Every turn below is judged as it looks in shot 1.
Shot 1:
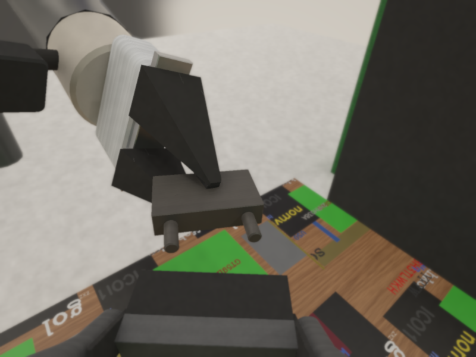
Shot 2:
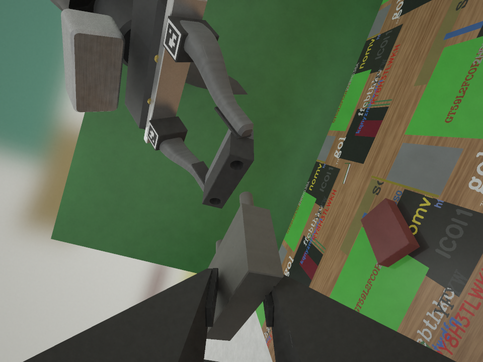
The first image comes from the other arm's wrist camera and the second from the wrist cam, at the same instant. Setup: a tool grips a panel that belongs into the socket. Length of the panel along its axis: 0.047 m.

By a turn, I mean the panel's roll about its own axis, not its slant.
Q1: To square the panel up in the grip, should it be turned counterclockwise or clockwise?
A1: Clockwise

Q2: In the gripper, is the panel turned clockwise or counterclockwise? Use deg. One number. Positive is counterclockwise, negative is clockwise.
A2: 21.0

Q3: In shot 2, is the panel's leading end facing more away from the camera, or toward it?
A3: Away
